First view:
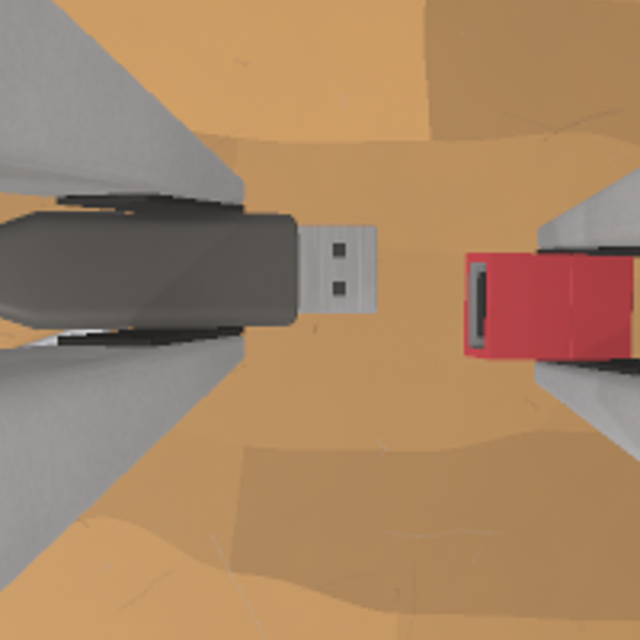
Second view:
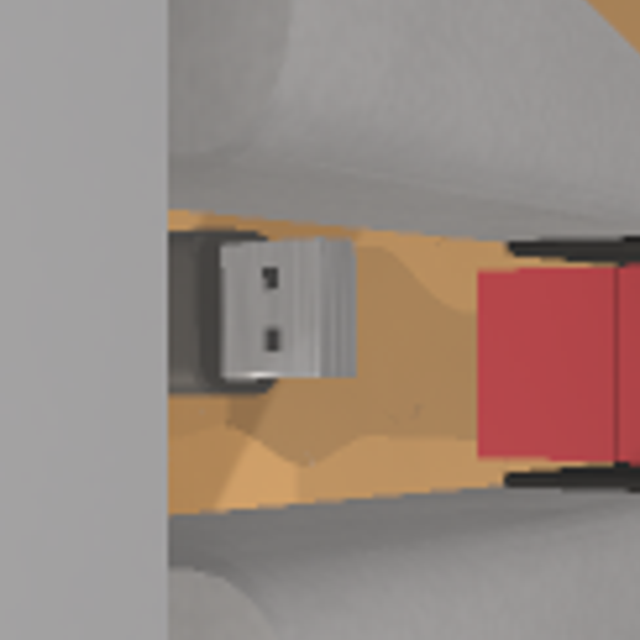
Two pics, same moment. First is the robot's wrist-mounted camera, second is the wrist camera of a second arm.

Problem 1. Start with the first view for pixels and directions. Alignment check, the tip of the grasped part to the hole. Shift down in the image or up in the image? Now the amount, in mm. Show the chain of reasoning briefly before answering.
Tip at x=372, y=269, hole at x=477, y=305
Gap along the axis ≈ 16.8 mm
Pushed straight in, it lands at x=481, y=272
Its miss has a component of 33.4 px up in the image
Scale that way ≈ 6.91 px/mm
Offset = 33.4 / 6.91 = 4.8 mm
Answer: 4.8 mm down
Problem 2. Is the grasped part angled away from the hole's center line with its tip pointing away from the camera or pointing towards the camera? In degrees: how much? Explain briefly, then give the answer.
If it were straight, the grasped part would be seen about 67° from end-on
It's seen about 71° from end-on
Its rear end leans 71 - 67 = 4° away from the camera, so its tip points towards the camera
Answer: 4° towards
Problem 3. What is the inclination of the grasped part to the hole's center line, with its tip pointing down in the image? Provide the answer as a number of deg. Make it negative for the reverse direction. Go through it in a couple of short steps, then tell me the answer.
Tip at x=372, y=269
30 mm back along its center line: x=157, y=270
If it were straight, that would be at x=159, y=264
The difference has a component of 5.5 px down in the image
At about 7.63 px/mm, that's 5.5 / 7.63 = 0.7 mm
Its rear end leans asin(0.7 / 30) = 1° that way, so its tip points up in the image
Answer: -1
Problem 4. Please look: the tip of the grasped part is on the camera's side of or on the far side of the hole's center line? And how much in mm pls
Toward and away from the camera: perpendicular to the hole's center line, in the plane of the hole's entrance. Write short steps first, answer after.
The first view: tip at x=372, y=269, hole at x=477, y=305
The second view: tip at x=339, y=307, hole at x=506, y=364
Let g be the gap along the axis, d the offset away from the first view's camera, and s the offset downward in the first view
s ≈ -4.8 mm
In the first view it looks 14.3 mm out along the axis: 0.88 g + 0.47 d + 0.01 s = 14.3
In the second view it looks 14.1 mm out along the axis: 0.81 g - 0.59 d + 0.01 s = 14.1
Solving: g = 16.8 mm, d = -0.9 mm
Answer: 0.9 mm to the camera's side
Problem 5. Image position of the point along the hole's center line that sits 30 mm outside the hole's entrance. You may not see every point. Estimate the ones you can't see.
x=280, y=303
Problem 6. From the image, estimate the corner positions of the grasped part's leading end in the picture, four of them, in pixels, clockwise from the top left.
x=367, y=227, x=378, y=225, x=378, y=313, x=367, y=311
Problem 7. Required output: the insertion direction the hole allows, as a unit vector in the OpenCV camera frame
[0.95, 0.02, 0.31]
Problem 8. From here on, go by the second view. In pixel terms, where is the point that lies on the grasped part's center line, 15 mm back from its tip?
x=216, y=313
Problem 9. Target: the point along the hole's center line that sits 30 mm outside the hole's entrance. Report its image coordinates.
x=232, y=362
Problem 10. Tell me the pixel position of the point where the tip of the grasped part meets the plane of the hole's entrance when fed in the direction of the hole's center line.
x=499, y=305
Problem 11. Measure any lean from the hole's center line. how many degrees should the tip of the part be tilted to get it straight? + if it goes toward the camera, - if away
-3°
